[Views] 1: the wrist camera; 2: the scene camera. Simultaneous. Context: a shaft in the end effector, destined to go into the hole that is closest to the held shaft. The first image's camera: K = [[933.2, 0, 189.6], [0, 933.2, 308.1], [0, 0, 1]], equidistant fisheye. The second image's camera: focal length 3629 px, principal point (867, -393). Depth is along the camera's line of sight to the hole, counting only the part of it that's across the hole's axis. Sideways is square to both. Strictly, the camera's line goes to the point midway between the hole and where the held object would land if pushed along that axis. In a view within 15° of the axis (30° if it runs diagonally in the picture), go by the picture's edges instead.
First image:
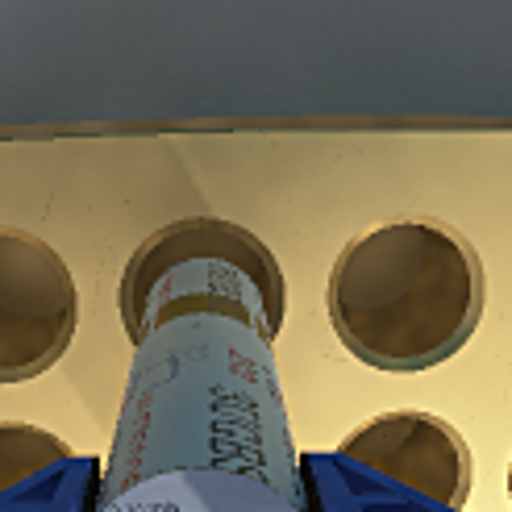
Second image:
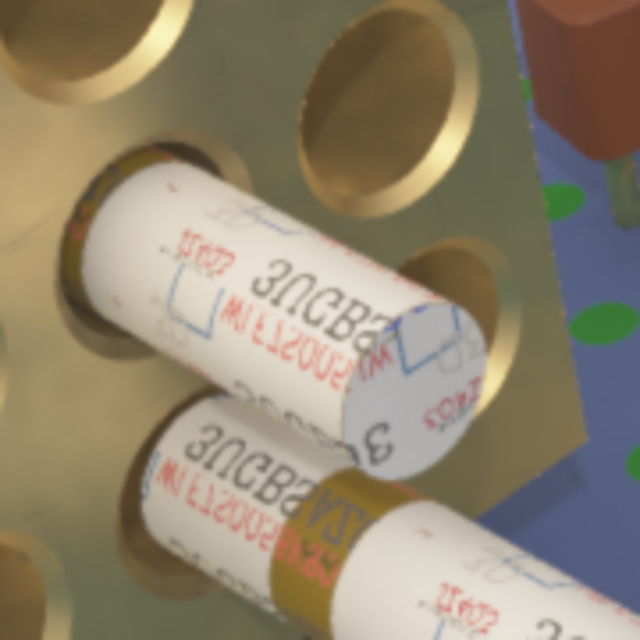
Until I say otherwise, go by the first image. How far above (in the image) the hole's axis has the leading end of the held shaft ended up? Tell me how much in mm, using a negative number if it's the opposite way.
-2.5

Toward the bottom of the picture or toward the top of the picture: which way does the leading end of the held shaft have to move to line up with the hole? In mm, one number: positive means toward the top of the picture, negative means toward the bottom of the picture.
2.5

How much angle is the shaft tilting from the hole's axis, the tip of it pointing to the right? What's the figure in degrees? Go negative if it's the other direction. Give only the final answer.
1
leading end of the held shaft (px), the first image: (204, 315)
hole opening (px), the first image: (202, 300)
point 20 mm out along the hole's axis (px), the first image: (204, 334)
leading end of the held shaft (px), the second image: (210, 472)
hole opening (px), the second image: (214, 488)
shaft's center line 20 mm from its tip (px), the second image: (320, 537)
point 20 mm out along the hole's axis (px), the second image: (321, 555)
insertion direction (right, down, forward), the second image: [-0.71, -0.21, 0.67]
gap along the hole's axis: 0.3 mm
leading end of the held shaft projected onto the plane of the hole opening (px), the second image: (208, 471)
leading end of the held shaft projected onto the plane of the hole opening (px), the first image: (204, 315)
